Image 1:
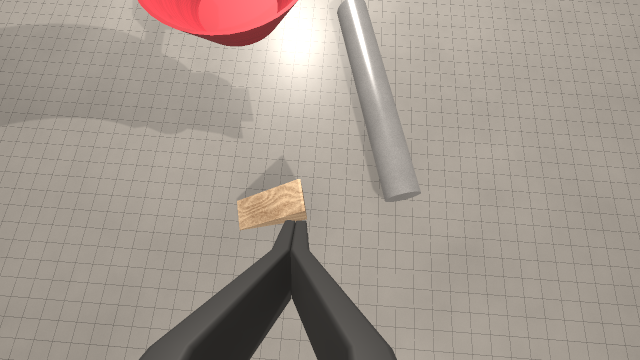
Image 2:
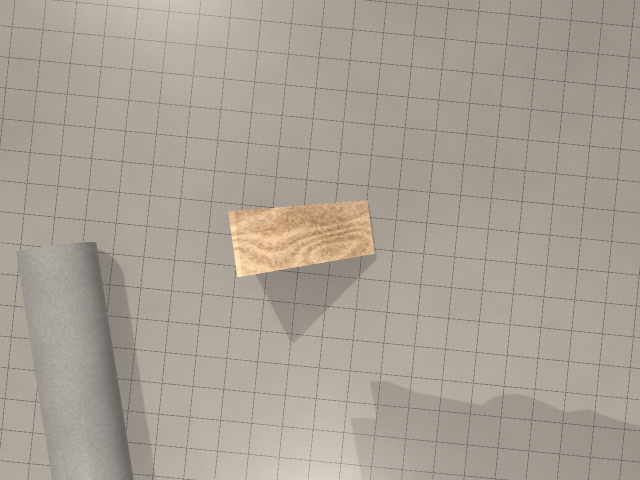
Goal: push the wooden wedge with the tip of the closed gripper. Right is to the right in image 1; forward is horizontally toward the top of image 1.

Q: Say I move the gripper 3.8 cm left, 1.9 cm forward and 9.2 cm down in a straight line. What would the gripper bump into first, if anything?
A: Nothing
